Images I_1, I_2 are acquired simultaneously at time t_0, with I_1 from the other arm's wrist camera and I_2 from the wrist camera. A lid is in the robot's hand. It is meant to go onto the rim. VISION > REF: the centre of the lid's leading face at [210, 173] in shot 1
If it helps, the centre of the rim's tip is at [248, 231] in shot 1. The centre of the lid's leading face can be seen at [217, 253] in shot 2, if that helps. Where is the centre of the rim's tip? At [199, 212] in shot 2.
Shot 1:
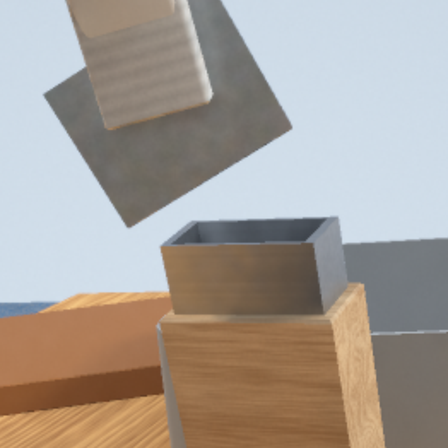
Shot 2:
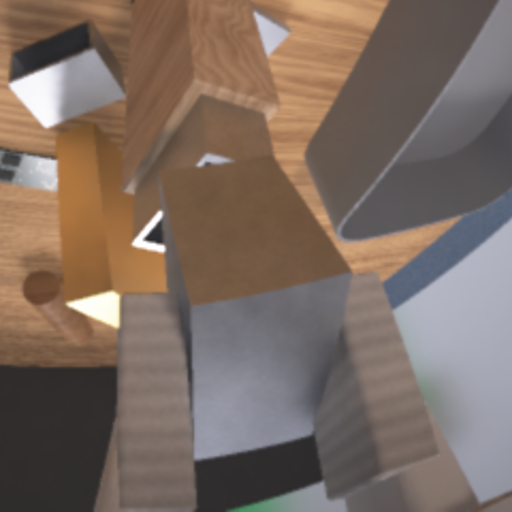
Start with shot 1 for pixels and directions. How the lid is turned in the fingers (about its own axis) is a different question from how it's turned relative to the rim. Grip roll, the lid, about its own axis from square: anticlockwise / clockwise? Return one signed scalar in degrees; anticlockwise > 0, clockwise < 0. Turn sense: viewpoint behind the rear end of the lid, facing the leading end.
+5

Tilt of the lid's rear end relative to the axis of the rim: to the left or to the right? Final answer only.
Left

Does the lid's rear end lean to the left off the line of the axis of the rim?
Yes

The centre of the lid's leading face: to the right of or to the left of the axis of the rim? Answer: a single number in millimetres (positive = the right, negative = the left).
-5.5

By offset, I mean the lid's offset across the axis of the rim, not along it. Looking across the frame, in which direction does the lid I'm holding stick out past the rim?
To the left.

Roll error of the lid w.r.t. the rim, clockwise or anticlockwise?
Anticlockwise

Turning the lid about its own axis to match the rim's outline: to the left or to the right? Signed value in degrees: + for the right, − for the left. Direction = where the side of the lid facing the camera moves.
-27

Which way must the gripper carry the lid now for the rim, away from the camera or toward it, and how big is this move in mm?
Toward the camera, 2.4 mm.

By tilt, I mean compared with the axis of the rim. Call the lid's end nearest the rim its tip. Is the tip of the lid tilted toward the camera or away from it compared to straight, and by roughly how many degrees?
Toward the camera, 8°

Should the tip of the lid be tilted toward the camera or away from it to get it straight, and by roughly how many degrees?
Away from the camera, 8°

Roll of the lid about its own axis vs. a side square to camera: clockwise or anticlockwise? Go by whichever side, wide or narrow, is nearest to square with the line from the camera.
Clockwise
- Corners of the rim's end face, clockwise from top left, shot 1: [159, 246], [190, 221], [338, 216], [313, 242]
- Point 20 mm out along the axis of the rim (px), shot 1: [231, 134]
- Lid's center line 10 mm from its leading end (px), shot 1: [184, 129]
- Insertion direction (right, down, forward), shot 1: [0.17, 0.88, 0.45]
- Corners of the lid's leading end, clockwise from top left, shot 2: [157, 170], [271, 153], [262, 314], [169, 330]
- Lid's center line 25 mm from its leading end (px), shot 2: [254, 360]
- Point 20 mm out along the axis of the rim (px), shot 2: [204, 303]
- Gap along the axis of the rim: 12.6 mm
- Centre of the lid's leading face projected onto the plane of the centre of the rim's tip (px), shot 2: [212, 196]
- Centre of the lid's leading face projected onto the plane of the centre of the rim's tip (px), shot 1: [221, 232]
